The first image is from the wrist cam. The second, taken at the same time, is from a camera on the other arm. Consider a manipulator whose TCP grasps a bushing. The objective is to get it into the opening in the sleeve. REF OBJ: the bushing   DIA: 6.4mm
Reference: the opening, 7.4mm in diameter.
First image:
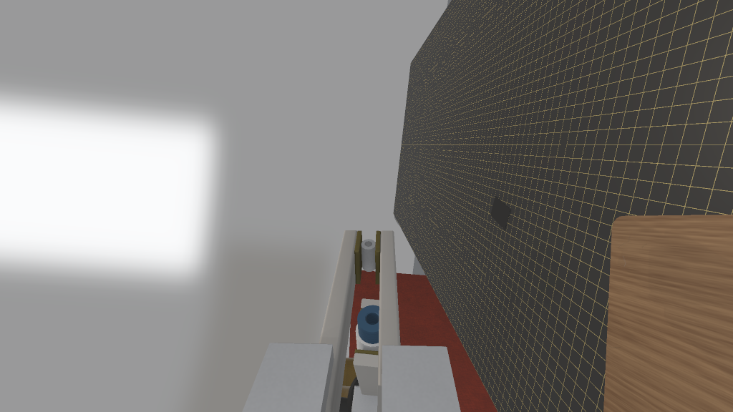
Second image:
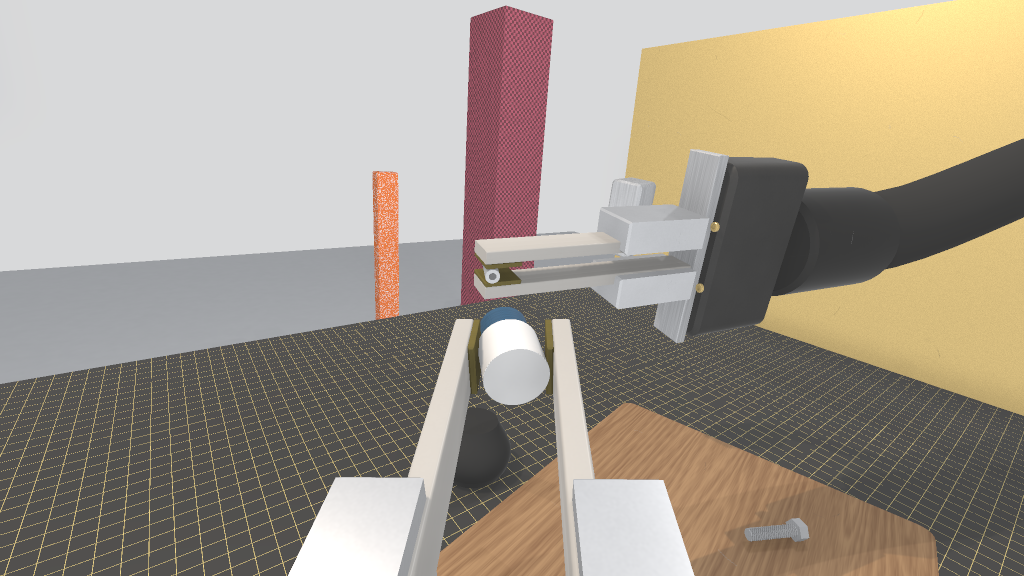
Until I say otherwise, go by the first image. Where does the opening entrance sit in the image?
[372, 318]
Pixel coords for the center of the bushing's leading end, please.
[369, 266]
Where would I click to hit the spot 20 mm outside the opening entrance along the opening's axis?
[371, 295]
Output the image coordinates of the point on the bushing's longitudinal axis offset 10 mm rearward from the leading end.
[368, 251]
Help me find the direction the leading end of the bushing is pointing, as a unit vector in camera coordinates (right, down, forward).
[0.02, 0.79, 0.61]
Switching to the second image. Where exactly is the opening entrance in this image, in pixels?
[503, 328]
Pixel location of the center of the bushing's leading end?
[492, 276]
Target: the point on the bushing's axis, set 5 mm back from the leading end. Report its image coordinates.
[491, 272]
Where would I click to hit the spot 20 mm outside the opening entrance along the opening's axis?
[495, 302]
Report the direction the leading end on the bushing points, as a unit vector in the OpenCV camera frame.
[0.16, 0.41, -0.90]
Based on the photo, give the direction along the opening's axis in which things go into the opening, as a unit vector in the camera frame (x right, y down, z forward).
[0.17, 0.41, -0.90]
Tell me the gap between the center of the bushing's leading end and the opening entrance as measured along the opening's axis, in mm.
43
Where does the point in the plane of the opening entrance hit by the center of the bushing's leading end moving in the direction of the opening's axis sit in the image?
[507, 326]
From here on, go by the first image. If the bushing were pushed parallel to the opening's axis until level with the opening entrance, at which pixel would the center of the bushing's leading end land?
[371, 320]
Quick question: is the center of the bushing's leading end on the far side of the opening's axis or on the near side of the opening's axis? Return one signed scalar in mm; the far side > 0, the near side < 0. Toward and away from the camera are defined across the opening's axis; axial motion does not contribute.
-1
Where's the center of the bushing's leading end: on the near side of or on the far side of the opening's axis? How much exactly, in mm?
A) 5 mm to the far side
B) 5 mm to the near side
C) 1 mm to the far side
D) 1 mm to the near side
D
